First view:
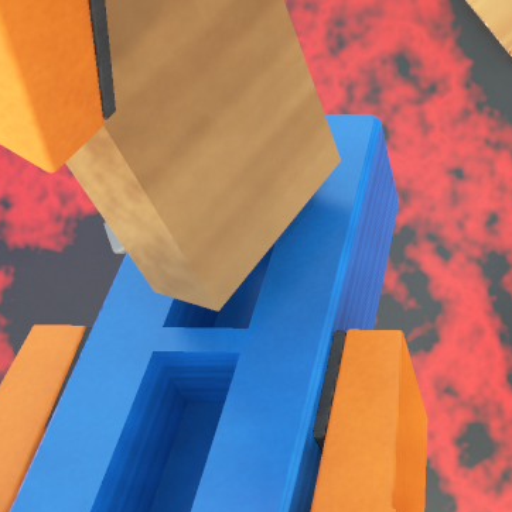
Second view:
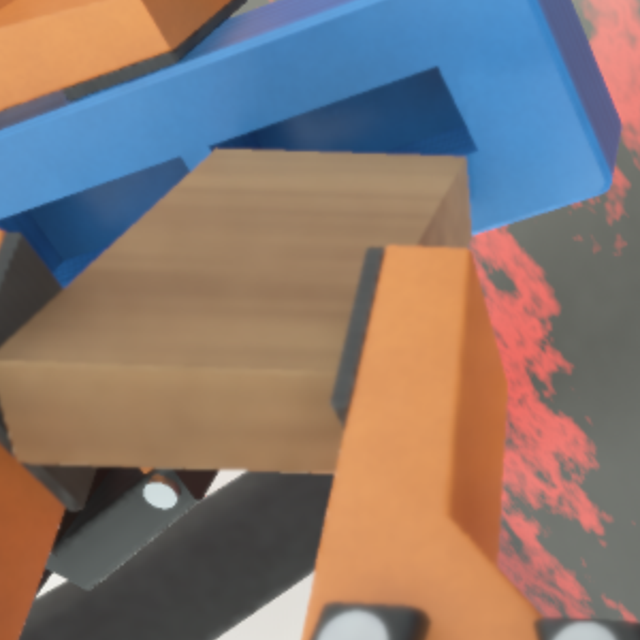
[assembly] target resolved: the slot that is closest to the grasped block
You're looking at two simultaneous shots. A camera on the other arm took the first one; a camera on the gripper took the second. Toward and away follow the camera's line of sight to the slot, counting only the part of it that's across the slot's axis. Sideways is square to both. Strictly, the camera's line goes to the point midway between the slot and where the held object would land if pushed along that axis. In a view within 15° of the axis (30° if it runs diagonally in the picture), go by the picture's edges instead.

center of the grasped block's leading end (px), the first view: (253, 224)
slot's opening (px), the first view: (235, 242)
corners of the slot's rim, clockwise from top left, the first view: (224, 168), (298, 168), (248, 328), (162, 327)
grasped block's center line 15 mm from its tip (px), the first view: (205, 128)
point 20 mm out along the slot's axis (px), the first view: (178, 116)
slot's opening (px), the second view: (343, 148)
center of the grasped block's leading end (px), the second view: (346, 192)
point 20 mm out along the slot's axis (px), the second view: (293, 227)
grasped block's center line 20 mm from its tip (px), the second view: (291, 265)
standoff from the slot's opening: 4 mm
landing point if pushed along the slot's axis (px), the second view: (354, 178)
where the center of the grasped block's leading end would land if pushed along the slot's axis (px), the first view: (262, 245)

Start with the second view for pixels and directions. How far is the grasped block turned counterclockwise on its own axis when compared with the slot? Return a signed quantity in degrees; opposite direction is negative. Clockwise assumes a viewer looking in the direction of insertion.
-20.6

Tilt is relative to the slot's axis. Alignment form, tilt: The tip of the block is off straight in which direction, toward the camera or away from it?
The tip is off straight by 2.5° away from the camera.

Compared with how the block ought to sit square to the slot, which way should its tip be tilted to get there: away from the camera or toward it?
Toward it

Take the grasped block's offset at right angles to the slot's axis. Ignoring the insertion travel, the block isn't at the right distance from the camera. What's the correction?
Bring it closer to the camera.
